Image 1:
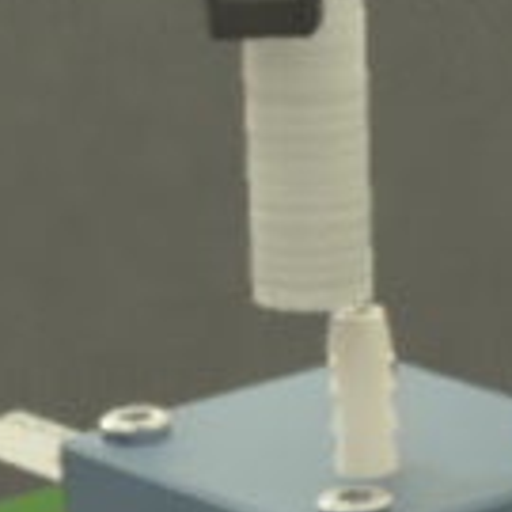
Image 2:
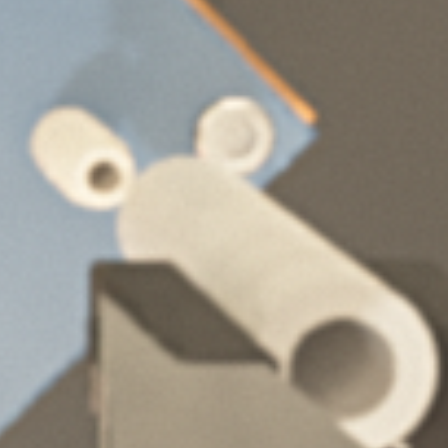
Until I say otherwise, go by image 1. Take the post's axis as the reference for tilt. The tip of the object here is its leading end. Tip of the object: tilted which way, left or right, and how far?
2° to the left
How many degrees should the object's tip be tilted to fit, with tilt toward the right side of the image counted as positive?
2°
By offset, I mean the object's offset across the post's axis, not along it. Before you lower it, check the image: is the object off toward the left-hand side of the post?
Yes
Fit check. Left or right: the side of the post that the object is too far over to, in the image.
Left
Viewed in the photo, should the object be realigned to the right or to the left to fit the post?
Right
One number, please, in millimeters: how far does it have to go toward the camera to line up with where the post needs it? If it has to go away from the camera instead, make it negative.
-5.4 mm
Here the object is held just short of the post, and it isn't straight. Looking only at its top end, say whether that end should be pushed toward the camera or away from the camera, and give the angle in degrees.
Toward the camera, 2°
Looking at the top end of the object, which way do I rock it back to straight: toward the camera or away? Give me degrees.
Toward the camera, 2°
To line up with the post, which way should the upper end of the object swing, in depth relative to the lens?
Toward the lens
